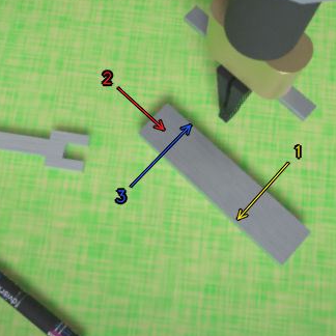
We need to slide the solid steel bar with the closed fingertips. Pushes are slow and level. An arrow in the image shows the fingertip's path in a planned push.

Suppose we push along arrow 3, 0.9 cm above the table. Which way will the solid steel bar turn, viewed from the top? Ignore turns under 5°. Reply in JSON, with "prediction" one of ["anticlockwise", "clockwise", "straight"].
{"prediction": "clockwise"}
